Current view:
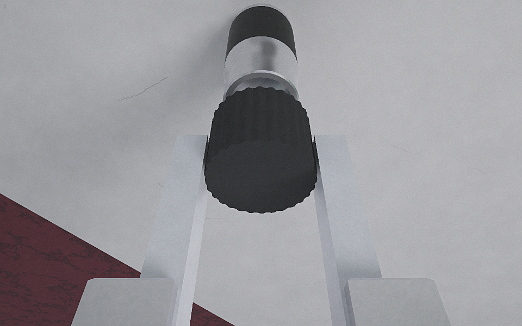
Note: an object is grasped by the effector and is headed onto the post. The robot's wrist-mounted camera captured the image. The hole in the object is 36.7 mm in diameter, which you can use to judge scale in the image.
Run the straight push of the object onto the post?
Yes. It's lined up and straight, so guide it straight on.

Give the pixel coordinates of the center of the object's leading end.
[260, 127]

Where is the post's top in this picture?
[261, 105]

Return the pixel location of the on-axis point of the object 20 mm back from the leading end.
[260, 160]

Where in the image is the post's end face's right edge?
[297, 105]

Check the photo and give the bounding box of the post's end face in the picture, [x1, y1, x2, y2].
[224, 72, 297, 132]

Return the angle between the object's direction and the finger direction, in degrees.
0

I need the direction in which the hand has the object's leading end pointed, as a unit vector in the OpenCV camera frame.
[0.00, -0.73, 0.69]

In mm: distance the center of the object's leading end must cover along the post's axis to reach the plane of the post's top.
16.3 mm

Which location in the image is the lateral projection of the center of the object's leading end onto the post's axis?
[261, 127]

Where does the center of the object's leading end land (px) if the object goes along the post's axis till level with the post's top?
[260, 104]
